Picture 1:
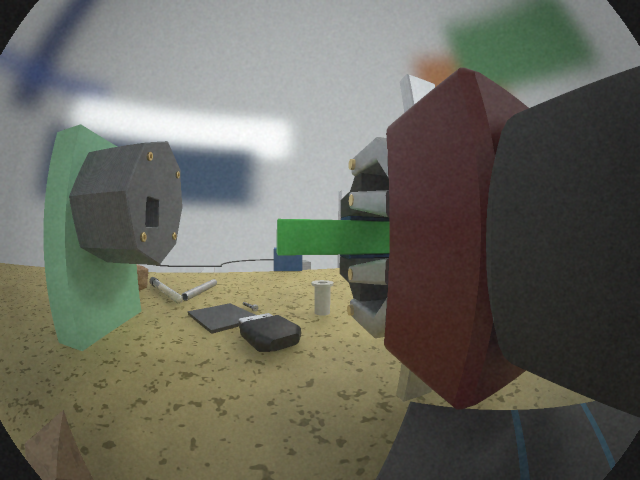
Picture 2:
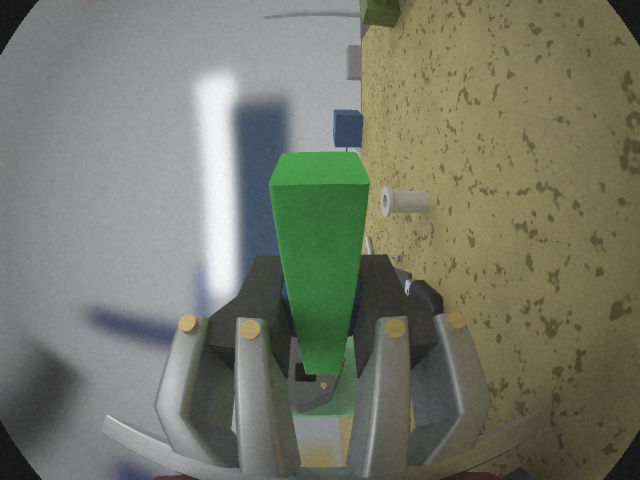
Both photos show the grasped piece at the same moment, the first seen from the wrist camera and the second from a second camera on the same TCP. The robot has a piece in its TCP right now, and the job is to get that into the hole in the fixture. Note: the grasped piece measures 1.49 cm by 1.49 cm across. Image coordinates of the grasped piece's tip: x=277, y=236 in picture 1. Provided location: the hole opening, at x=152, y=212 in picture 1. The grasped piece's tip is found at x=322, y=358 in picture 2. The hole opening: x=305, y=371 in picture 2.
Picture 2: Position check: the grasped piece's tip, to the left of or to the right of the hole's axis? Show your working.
Leading end at x=322, y=358, hole at x=305, y=371
Gap along the axis ≈ 67.8 mm
Pushed straight in, it lands at x=323, y=390
Its miss has a component of 17.4 px to the right
Scale that way ≈ 1.43 px/mm
Offset = 17.4 / 1.43 = 12.2 mm
Final answer: Right
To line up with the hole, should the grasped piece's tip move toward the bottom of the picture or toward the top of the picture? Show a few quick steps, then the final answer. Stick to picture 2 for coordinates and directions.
Leading end at x=322, y=358, hole at x=305, y=371
Gap along the axis ≈ 67.8 mm
Pushed straight in, it lands at x=323, y=390
Its miss has a component of 18.5 px toward the bottom of the picture
Scale that way ≈ 1.3 px/mm
Offset = 18.5 / 1.3 = 14.2 mm
Final answer: Up
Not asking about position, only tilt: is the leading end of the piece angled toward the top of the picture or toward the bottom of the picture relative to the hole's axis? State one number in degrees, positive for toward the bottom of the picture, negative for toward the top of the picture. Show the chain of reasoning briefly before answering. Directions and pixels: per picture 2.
Leading end at x=322, y=358
50 mm back along its center line: x=321, y=291
If it were straight, that would be at x=322, y=292
The difference has a component of 1.3 px toward the top of the picture
At about 3.05 px/mm, that's 1.3 / 3.05 = 0.4 mm
Its rear end leans asin(0.4 / 50) = 0° that way
Final answer: 0
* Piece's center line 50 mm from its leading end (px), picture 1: x=382, y=237
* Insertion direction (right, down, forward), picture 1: [-0.98, -0.01, -0.22]
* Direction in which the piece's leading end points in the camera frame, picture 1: [-0.97, 0.00, -0.23]
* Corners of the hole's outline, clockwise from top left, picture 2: x=295, y=362, x=316, y=362, x=316, y=381, x=295, y=381
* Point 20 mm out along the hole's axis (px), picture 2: x=303, y=363
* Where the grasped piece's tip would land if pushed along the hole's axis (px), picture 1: x=138, y=235
